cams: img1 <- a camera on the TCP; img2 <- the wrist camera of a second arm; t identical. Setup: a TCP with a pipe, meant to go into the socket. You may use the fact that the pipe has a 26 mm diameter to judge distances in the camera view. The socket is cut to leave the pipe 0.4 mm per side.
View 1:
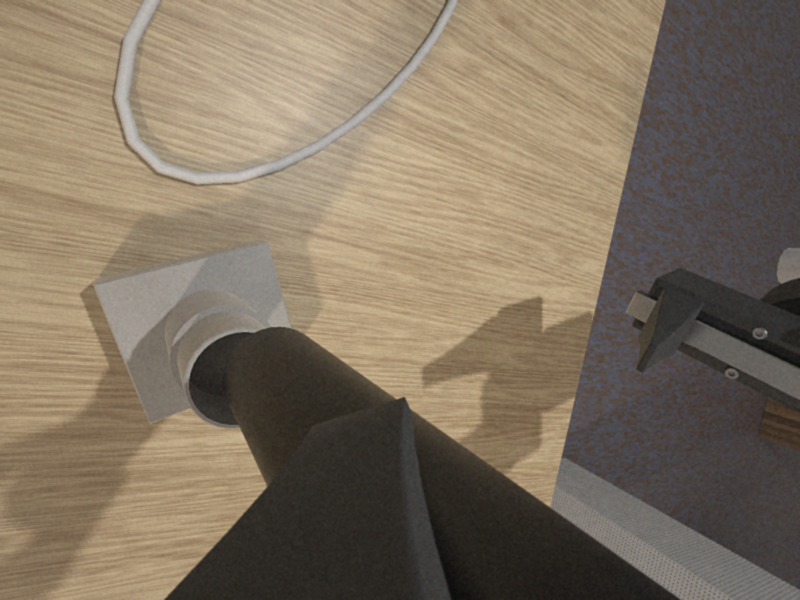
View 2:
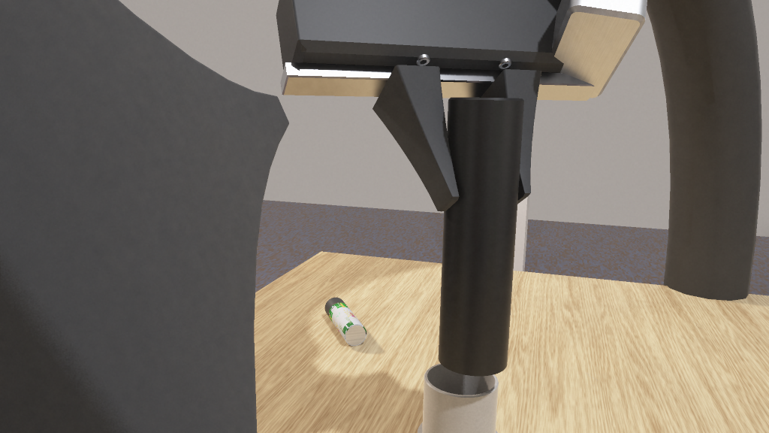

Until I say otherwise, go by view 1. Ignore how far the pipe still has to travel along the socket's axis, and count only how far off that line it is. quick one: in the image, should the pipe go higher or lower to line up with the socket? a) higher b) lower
b

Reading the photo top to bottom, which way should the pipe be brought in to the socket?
Toward the bottom

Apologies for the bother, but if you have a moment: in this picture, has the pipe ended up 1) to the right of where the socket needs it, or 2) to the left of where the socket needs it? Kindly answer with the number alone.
1

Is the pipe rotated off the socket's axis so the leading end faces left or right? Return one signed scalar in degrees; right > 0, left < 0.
0
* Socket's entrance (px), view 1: [241, 378]
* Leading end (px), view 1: [275, 375]
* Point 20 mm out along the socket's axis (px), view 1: [258, 404]
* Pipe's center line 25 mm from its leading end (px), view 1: [305, 410]
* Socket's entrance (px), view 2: [461, 377]
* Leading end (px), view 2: [472, 359]
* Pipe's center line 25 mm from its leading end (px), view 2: [475, 297]
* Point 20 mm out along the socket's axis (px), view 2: [463, 330]
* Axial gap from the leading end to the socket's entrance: 11.0 mm
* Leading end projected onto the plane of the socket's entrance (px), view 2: [471, 386]
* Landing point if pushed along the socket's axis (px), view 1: [265, 363]

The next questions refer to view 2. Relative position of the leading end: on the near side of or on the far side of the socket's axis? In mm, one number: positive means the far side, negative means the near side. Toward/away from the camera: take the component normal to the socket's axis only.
-6.2
